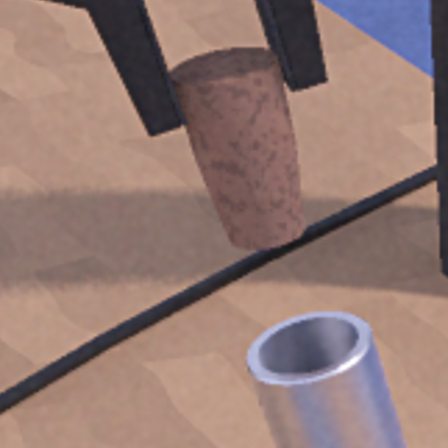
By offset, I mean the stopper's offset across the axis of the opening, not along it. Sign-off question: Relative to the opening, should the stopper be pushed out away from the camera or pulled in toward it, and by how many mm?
In toward the camera, 14.8 mm

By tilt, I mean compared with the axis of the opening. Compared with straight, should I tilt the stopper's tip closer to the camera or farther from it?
Farther from the camera.

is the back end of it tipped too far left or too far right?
right
